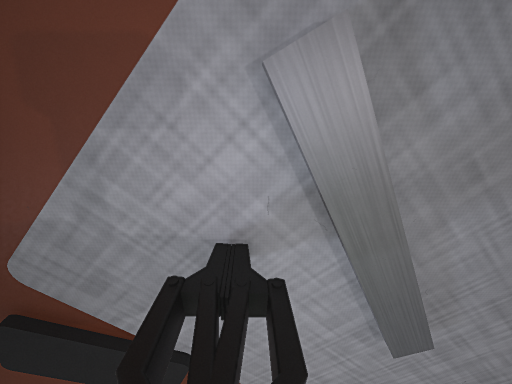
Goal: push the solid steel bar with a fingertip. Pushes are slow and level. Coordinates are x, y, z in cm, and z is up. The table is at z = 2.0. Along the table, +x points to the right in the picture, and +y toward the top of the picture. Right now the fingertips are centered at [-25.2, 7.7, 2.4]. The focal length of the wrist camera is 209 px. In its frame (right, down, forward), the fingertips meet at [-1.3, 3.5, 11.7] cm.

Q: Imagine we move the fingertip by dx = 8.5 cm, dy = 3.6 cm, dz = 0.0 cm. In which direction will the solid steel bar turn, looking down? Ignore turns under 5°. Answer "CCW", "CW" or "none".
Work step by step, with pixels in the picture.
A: The push goes from [232, 254] to [403, 198].
In the picture, it goes mostly right.
The center of mass is at [374, 249].
The push's line passes above the center of mass.
Pushing right, above the center of mass, turns it clockwise.
Answer: CW

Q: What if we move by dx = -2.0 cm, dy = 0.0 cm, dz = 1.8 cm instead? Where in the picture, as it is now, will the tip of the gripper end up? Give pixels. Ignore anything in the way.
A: [187, 281]
